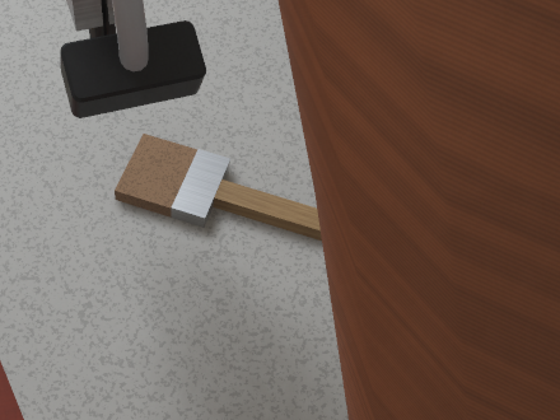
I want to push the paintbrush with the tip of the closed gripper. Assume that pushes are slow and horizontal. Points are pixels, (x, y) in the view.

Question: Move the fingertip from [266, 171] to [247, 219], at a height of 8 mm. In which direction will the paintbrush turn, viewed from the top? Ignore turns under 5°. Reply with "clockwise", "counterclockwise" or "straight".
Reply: clockwise
